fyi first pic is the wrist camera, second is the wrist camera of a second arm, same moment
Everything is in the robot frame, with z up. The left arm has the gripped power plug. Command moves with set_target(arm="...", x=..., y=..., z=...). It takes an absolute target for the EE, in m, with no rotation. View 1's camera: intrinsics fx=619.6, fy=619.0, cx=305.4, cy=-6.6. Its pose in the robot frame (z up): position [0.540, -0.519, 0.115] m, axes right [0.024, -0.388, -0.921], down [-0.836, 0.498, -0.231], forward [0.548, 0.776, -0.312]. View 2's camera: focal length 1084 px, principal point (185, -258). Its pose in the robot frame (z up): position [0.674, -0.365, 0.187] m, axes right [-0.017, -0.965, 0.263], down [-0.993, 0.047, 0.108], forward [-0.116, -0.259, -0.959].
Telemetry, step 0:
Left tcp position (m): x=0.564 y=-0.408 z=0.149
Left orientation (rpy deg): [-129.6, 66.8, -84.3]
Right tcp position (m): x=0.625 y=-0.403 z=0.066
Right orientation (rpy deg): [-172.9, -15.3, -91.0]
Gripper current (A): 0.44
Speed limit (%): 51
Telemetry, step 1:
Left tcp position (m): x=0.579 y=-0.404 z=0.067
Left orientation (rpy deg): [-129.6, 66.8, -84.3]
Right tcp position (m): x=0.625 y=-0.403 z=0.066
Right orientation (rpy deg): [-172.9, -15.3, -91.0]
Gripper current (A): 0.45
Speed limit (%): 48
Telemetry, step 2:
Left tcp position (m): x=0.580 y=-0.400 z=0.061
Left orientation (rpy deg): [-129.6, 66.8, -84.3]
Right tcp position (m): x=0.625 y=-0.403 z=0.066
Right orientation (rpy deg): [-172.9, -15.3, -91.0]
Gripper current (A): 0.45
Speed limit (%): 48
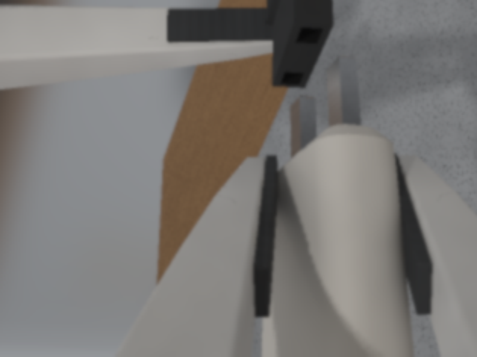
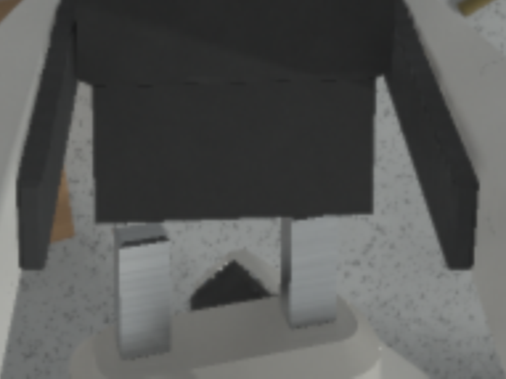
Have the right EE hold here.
set_target(arm="right", x=0.625, y=-0.403, z=0.066)
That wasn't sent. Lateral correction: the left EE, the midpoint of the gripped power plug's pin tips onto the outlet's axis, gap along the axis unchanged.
set_target(arm="left", x=0.580, y=-0.399, z=0.066)
